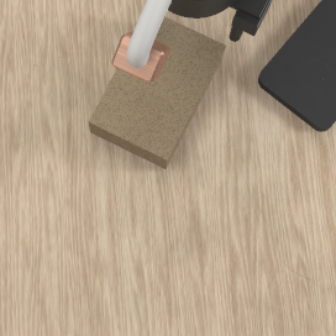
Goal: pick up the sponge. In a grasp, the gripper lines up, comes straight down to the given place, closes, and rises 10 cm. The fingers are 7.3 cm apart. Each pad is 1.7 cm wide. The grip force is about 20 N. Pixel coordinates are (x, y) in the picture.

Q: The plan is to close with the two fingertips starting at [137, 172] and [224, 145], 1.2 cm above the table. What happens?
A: A finger catches its edge, and pushes it aside.
